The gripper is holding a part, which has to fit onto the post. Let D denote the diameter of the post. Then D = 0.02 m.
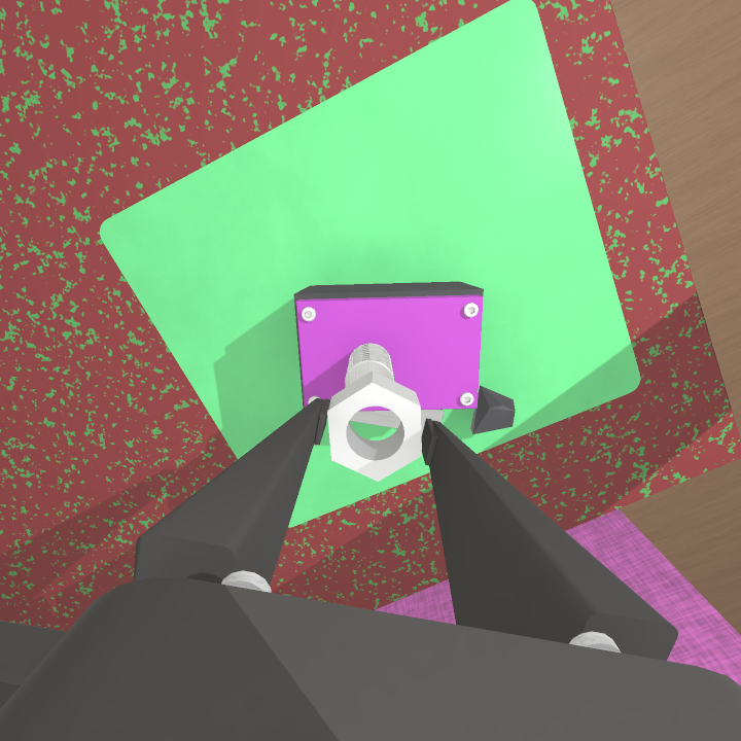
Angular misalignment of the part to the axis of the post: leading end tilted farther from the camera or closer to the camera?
farther
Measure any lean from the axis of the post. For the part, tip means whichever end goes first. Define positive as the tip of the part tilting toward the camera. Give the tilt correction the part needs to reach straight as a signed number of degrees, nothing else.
3
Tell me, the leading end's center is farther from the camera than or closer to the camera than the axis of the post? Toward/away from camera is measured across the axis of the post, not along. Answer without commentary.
farther
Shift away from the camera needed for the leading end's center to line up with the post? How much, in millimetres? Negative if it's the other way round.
-12
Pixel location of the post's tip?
(370, 384)
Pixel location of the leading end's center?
(375, 416)
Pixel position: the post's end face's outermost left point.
(346, 384)
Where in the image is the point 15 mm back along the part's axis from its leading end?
(375, 431)
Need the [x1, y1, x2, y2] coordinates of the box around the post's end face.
[346, 361, 393, 406]
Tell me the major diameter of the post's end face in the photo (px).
47 px
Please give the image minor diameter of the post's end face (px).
44 px
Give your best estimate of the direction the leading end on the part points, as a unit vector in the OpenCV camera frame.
[0.01, -0.24, 0.97]
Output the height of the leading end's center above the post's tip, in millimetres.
2 mm
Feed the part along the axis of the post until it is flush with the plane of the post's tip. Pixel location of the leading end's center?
(375, 414)
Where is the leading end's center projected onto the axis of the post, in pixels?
(369, 386)
